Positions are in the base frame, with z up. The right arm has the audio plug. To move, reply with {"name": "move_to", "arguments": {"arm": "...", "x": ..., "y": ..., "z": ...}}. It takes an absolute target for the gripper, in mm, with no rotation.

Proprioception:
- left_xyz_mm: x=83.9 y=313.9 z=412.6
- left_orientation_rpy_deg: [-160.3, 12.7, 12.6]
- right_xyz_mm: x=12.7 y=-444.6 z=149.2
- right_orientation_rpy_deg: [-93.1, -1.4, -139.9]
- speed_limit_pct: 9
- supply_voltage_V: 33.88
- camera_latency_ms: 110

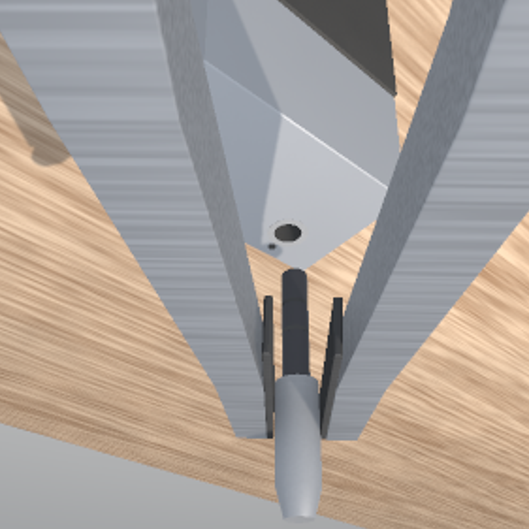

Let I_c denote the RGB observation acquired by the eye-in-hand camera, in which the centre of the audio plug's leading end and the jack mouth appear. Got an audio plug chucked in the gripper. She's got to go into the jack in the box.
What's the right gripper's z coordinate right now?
149.2
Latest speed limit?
9%
